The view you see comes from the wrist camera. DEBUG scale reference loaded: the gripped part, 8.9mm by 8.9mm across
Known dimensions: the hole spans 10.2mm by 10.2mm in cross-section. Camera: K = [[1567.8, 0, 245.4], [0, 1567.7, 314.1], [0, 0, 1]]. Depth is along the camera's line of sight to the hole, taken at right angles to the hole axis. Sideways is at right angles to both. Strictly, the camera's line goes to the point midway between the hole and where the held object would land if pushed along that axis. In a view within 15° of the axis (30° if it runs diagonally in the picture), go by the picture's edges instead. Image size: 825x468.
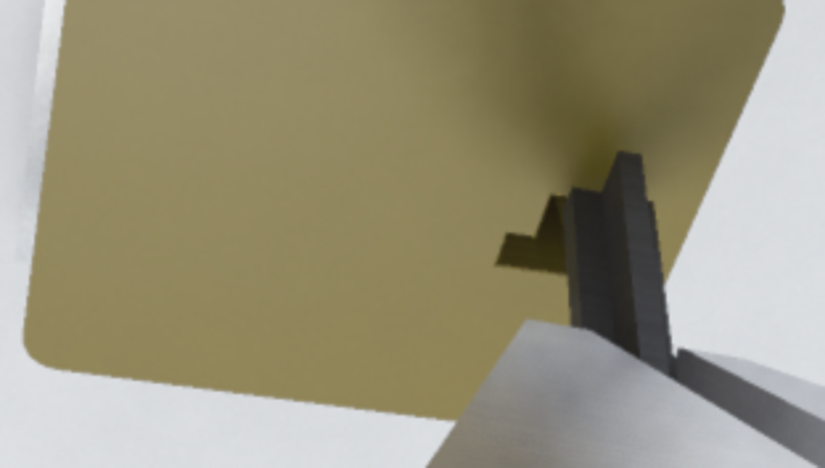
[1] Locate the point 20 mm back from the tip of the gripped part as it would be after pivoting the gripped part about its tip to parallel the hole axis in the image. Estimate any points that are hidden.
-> (658, 303)

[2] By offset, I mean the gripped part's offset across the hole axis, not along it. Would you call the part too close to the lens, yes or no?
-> Yes

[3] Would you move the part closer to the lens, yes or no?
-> No

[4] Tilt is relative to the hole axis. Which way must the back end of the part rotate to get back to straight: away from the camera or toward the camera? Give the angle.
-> Toward the camera, 2°

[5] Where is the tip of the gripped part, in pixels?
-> (616, 185)

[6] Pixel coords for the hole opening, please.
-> (553, 235)

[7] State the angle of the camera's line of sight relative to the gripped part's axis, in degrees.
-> 39°

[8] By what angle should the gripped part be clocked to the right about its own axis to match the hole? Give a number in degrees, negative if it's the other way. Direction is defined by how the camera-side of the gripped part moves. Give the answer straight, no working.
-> 2

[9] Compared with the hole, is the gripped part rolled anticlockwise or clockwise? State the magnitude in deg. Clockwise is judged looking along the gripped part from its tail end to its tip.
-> anticlockwise, 2°

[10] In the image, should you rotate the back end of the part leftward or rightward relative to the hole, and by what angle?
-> Rightward, 8°

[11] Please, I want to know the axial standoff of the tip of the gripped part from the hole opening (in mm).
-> 2.5 mm

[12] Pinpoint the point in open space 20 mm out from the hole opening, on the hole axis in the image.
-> (586, 352)

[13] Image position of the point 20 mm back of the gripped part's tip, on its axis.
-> (630, 316)
